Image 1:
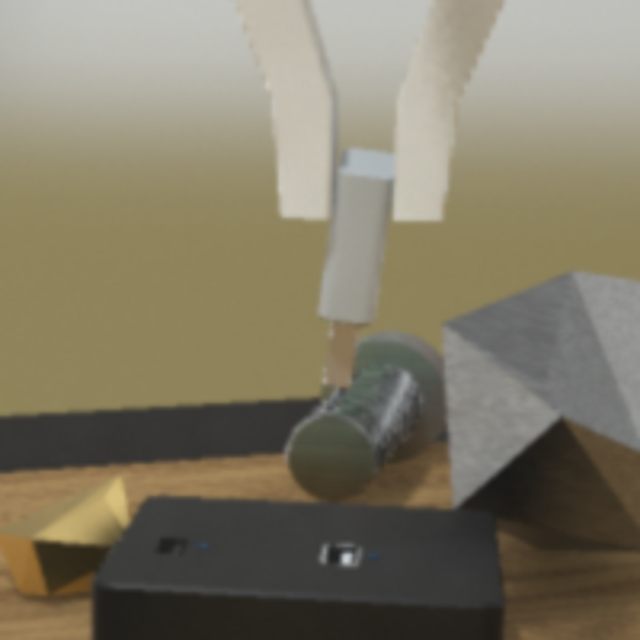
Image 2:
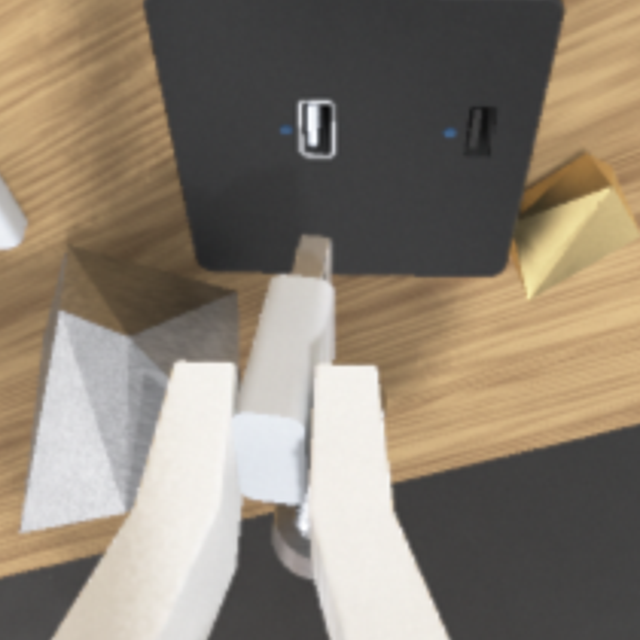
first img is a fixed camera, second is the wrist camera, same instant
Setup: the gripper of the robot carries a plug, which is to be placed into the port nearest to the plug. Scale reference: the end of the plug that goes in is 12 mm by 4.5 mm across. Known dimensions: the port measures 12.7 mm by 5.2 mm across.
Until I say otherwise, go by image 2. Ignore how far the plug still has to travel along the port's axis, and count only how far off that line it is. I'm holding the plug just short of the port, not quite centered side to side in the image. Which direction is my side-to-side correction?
Leftward.
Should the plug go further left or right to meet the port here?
left
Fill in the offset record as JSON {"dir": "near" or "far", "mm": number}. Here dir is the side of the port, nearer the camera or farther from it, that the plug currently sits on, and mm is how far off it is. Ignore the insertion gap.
{"dir": "near", "mm": 1.4}
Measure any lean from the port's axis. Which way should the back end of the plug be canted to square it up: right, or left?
It should be canted right.
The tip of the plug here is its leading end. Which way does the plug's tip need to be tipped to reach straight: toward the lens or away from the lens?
Toward the lens, by 10°.
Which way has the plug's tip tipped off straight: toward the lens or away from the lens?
Away from the lens, by 10°.
